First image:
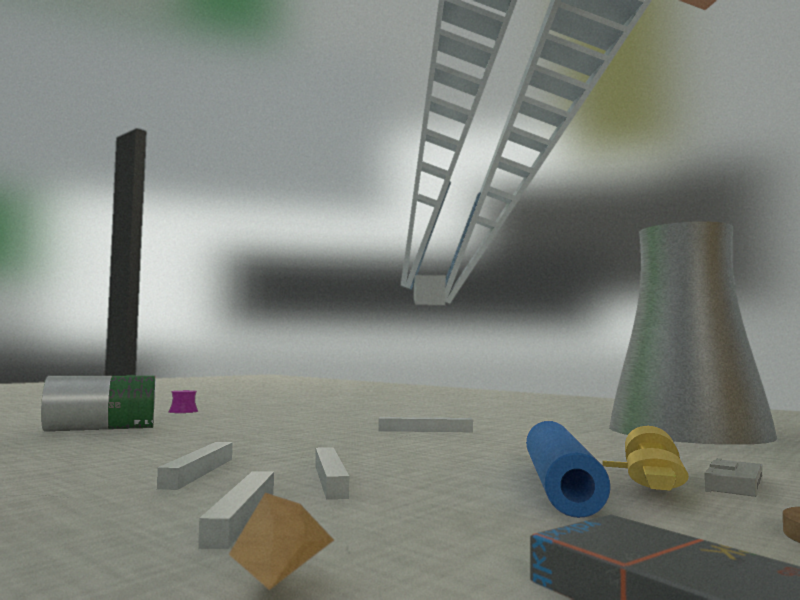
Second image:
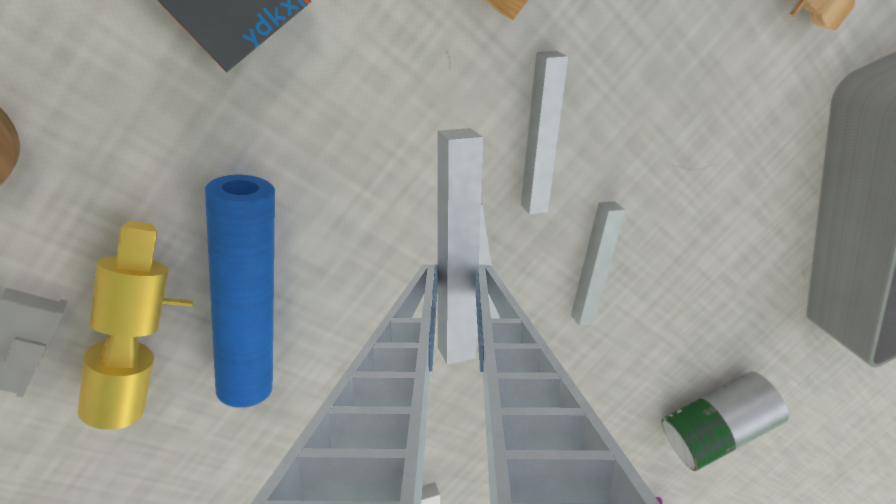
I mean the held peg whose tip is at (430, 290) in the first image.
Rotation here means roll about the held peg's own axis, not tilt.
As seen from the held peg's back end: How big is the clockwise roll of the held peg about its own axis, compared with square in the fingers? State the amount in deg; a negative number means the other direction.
20
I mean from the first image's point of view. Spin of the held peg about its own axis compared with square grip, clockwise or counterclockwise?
counterclockwise
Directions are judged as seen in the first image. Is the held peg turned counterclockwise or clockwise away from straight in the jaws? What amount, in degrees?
20° counterclockwise
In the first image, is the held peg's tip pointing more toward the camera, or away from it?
toward
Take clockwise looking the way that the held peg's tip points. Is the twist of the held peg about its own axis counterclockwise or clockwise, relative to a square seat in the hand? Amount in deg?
20° clockwise
